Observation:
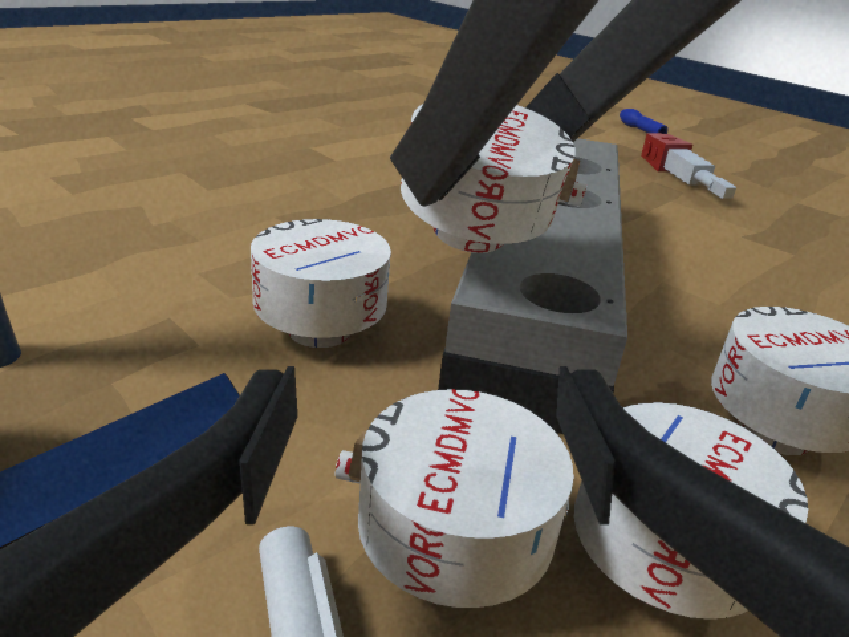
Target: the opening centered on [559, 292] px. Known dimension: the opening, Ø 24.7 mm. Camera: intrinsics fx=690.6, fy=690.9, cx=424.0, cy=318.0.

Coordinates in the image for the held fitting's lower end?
(469, 231)

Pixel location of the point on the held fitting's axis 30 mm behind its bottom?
(491, 144)

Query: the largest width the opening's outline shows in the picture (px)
82 px

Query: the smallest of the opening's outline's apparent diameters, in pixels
37 px

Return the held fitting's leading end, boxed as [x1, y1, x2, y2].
[433, 210, 505, 253]

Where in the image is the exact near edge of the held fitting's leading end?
(463, 250)

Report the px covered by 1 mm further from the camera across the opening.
1.5

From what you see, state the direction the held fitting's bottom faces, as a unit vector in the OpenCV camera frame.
[-0.17, 0.74, 0.65]

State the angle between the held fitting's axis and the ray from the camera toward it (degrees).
57.6°

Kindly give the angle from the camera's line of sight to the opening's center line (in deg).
62.7°

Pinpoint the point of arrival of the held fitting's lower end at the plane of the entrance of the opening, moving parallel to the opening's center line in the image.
(465, 261)

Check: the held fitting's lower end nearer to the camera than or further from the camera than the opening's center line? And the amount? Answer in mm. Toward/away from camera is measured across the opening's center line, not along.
Further, 10 mm

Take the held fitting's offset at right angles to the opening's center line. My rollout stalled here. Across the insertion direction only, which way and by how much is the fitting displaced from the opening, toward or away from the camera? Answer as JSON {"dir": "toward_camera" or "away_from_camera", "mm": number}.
{"dir": "away_from_camera", "mm": 10}

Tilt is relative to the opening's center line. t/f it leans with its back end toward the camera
true

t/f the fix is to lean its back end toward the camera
false

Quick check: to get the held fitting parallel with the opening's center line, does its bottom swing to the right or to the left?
Right

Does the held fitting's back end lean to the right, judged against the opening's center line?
Yes
